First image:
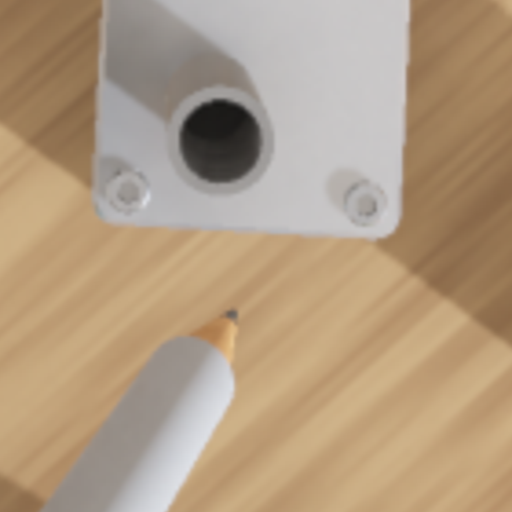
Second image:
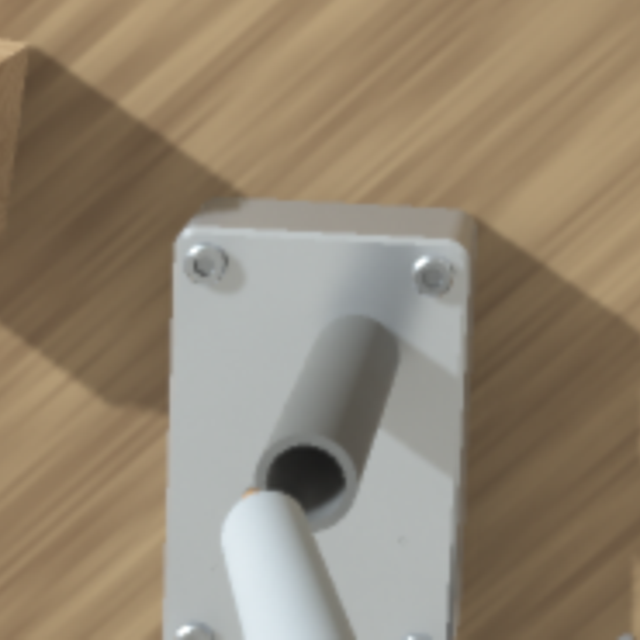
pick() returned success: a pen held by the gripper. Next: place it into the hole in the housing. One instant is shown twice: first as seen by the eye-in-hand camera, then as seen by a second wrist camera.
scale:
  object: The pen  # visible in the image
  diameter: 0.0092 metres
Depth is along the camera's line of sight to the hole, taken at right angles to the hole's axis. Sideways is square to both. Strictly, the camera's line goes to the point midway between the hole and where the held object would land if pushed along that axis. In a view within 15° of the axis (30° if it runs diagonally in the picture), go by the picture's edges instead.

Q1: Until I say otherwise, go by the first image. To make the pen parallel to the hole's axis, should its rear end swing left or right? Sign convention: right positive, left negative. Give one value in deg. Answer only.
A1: +16.6
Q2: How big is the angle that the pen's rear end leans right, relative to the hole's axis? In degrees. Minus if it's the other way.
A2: -16.6
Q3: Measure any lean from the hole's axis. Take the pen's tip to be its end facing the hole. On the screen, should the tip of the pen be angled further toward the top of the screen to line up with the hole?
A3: No
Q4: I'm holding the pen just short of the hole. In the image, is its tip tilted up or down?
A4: Up
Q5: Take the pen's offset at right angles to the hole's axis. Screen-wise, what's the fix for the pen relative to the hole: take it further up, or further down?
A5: Take it further up on the screen.
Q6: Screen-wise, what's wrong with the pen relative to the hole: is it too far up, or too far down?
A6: It's too far down on the screen.
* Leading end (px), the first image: (233, 312)
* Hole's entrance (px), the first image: (220, 141)
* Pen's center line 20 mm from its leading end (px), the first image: (184, 388)
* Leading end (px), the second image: (250, 490)
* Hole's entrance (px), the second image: (305, 483)
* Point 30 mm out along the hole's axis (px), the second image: (261, 596)
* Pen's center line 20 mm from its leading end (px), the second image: (267, 540)
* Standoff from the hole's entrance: 32.8 mm
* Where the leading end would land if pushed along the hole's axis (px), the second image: (300, 380)
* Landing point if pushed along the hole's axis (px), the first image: (223, 254)
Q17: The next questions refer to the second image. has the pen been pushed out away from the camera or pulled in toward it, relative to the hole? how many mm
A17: pulled in toward the camera, 13.1 mm
